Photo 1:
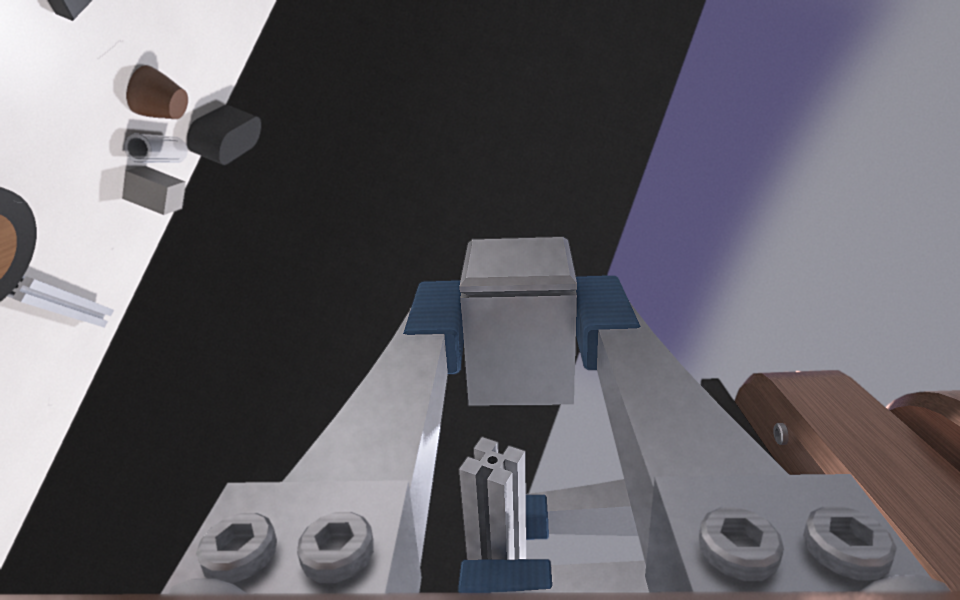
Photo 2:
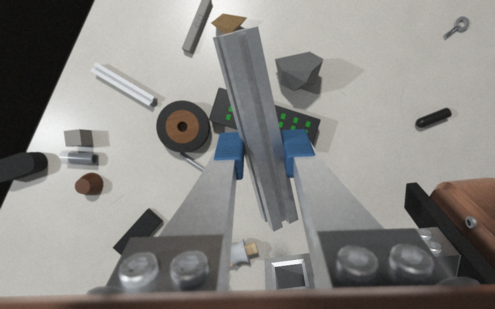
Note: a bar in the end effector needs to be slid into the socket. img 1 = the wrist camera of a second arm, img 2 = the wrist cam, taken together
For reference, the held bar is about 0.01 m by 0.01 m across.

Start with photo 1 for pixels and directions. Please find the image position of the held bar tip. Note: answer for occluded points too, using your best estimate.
(492, 460)

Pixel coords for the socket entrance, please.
(520, 374)

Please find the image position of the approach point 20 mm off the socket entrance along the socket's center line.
(522, 456)

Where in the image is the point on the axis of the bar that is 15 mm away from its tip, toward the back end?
(495, 510)

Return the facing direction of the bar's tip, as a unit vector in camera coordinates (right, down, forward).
[-0.05, -0.86, -0.50]

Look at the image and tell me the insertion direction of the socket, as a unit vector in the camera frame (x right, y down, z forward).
[-0.05, -0.89, -0.46]

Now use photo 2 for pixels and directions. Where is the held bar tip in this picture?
(279, 218)

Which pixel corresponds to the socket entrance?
(289, 273)

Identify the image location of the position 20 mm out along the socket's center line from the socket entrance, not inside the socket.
(281, 232)

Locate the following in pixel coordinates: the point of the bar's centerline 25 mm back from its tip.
(264, 157)

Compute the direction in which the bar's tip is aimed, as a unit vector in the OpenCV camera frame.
[0.24, 0.88, 0.41]

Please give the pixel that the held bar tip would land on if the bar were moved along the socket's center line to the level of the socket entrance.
(287, 261)

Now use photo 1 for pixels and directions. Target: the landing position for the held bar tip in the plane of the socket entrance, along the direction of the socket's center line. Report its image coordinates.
(487, 374)

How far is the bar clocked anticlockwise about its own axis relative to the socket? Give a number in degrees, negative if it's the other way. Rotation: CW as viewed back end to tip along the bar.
24

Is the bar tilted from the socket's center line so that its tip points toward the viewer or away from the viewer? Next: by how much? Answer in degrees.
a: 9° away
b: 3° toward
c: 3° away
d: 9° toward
b

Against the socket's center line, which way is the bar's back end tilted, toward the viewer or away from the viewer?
Away

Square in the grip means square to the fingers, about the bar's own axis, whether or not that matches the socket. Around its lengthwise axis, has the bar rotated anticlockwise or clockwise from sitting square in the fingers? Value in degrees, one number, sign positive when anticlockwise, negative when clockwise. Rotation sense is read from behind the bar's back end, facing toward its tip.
24

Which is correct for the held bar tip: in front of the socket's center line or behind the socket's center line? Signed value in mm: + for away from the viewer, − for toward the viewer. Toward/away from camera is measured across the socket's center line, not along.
0.4

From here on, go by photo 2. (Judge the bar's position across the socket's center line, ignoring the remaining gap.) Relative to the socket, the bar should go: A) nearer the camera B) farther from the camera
A

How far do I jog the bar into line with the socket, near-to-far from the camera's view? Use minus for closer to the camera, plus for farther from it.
-6.2 mm
